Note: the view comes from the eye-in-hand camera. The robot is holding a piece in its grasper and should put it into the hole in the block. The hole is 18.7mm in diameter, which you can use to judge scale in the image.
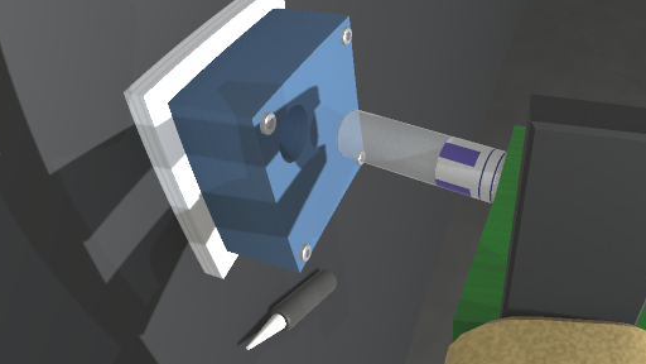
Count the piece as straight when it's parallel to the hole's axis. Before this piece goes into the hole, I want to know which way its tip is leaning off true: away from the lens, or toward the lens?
Away from the lens

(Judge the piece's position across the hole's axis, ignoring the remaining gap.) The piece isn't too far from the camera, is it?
Yes, it is.

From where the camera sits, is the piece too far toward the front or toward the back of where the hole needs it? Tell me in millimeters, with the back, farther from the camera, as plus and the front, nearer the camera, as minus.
+1.9 mm

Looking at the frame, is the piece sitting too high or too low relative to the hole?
Too high

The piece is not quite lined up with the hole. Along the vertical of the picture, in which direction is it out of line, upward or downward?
Upward

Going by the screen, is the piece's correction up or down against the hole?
The correction is down on the screen.

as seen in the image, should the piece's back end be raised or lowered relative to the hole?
it should be raised.

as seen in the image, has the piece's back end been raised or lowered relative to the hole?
it's been lowered.

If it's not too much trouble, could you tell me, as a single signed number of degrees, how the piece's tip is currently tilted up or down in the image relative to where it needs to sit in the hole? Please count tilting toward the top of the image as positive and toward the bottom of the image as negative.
+6°
